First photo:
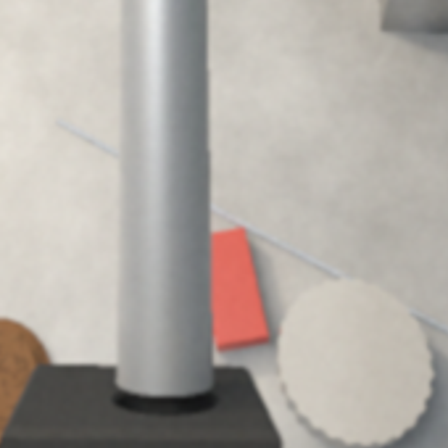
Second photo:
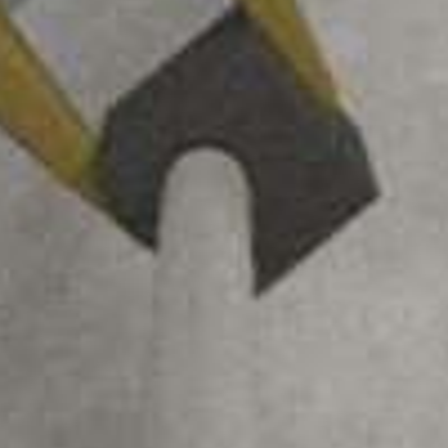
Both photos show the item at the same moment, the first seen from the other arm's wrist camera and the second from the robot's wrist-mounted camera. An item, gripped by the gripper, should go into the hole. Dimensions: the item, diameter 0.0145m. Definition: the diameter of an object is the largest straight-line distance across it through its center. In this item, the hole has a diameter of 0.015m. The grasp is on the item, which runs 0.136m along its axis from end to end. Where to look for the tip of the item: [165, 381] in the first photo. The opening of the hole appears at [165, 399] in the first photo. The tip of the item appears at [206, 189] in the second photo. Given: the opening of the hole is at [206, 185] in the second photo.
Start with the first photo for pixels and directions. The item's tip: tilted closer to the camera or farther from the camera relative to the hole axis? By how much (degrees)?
0 degrees
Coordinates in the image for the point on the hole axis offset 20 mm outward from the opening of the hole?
[165, 255]
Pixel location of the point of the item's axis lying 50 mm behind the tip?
[164, 44]
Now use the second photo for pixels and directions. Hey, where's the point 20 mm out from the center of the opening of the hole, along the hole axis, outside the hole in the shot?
[205, 227]
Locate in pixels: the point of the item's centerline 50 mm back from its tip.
[202, 311]
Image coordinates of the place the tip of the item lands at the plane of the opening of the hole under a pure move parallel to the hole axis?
[206, 185]
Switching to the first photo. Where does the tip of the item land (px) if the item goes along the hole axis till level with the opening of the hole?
[165, 399]
